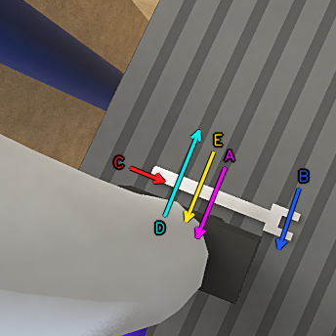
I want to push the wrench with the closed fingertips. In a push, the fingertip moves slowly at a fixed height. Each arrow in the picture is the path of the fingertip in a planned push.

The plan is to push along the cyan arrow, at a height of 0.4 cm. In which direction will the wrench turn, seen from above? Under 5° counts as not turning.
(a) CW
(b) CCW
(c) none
a
